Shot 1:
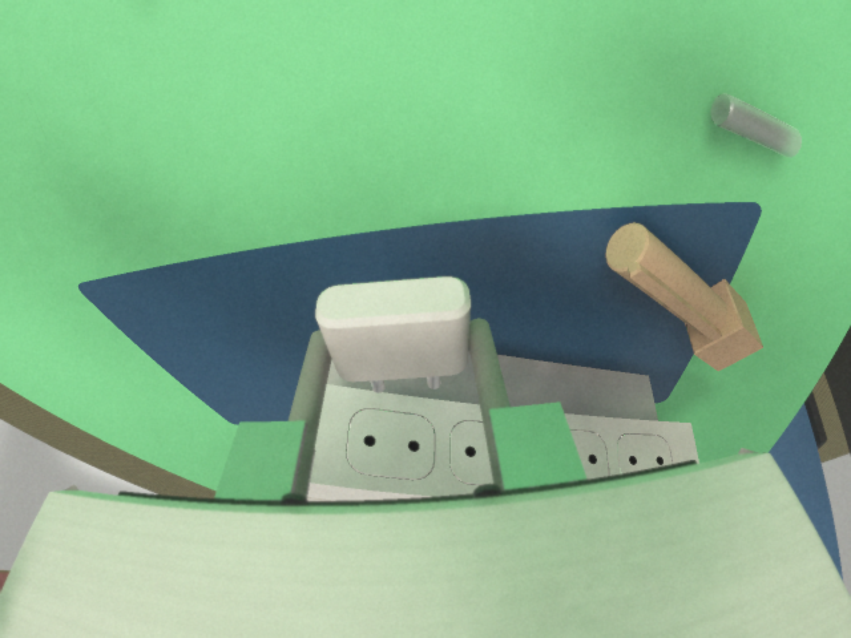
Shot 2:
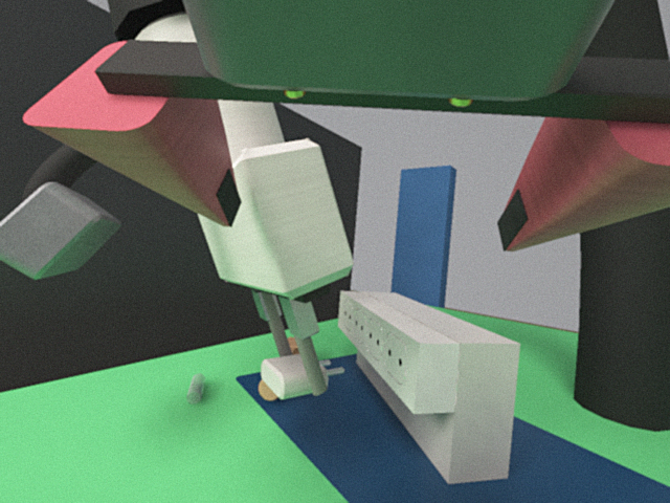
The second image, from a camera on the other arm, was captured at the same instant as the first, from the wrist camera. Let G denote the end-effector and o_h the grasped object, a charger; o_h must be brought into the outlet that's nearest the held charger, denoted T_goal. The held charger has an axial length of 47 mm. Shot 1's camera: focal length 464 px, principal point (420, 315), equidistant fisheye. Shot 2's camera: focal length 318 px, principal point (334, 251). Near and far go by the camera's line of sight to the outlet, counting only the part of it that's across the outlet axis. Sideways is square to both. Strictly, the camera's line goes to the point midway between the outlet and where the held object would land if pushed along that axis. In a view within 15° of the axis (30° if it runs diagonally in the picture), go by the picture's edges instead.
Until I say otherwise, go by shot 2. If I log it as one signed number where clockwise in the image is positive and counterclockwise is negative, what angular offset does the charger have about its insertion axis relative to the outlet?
-4.6°
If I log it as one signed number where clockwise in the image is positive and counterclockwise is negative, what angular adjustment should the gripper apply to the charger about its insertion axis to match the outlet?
4.6°
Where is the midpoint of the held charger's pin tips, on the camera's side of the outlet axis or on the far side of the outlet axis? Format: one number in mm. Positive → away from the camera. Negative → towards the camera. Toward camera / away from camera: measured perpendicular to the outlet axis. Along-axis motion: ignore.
-1.2
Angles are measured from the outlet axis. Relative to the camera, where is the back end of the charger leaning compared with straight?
Toward the camera
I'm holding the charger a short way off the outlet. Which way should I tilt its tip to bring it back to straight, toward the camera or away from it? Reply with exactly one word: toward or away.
toward
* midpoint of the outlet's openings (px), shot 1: (391, 443)
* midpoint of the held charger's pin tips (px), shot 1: (406, 386)
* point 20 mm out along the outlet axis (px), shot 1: (401, 427)
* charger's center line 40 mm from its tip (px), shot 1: (394, 314)
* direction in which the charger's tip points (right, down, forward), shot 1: [0.06, 0.61, 0.79]
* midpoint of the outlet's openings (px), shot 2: (394, 357)
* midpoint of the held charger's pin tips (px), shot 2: (335, 366)
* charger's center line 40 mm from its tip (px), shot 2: (281, 376)
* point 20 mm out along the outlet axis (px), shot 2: (369, 357)
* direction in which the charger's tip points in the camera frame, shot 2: [0.87, 0.02, 0.49]
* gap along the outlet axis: 45.0 mm
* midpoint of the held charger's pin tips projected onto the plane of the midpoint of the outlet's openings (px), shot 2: (396, 366)
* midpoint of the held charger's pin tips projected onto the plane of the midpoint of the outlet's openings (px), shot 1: (385, 431)
